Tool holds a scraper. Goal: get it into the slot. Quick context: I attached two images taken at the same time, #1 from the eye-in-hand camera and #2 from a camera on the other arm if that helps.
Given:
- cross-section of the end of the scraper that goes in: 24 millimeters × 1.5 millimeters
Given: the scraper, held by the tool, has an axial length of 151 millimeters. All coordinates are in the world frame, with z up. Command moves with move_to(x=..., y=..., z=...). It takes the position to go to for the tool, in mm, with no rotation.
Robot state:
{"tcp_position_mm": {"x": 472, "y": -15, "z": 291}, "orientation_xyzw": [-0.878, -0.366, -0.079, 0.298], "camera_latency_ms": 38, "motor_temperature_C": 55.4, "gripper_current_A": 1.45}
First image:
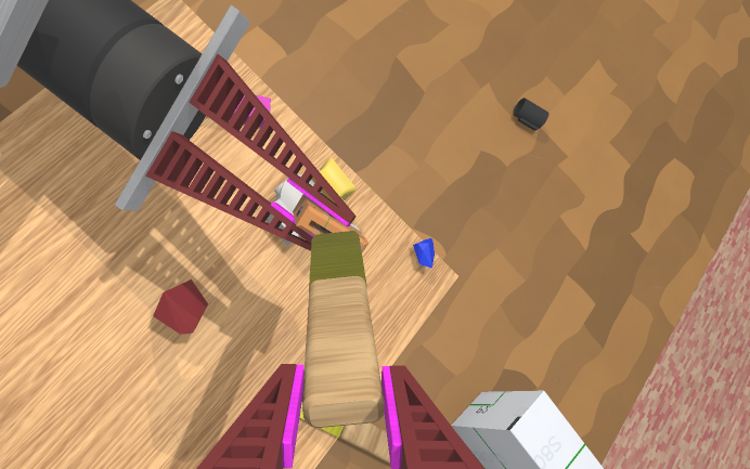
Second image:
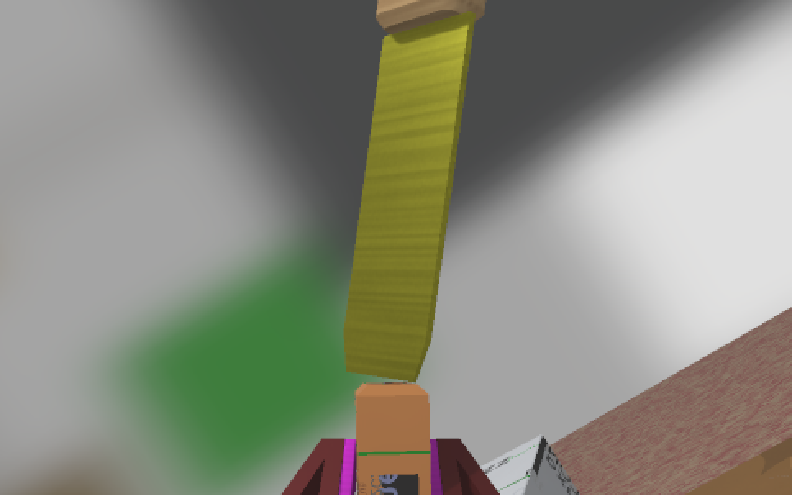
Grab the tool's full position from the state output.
{"x": 472, "y": -15, "z": 291}
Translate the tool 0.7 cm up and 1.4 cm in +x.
move_to(x=486, y=-15, z=298)
